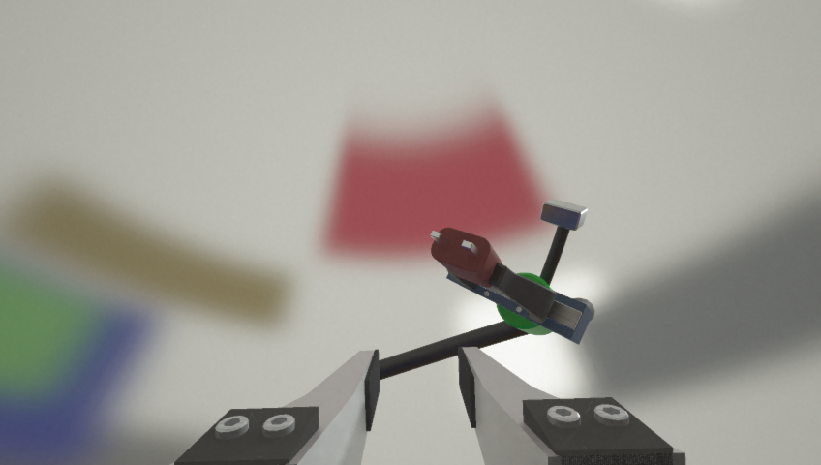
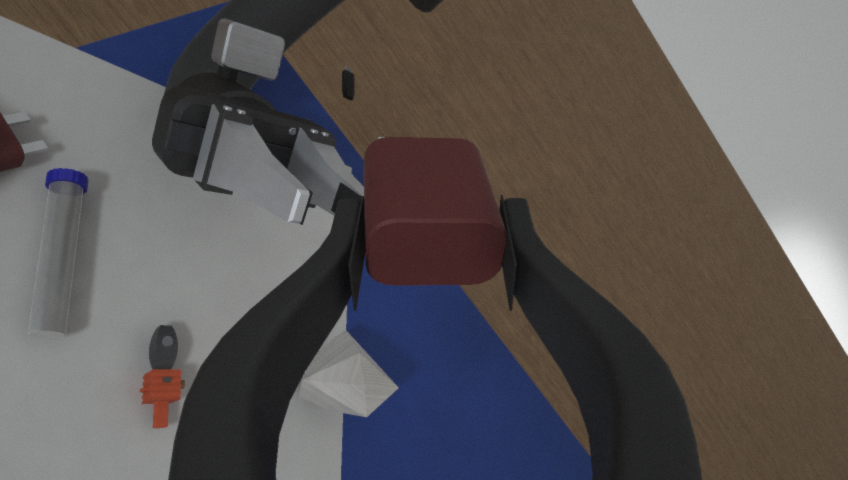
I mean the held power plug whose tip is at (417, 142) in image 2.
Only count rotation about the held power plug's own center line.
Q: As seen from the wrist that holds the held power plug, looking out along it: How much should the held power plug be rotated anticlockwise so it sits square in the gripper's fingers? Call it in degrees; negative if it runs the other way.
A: 5.3

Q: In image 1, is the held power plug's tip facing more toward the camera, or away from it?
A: toward
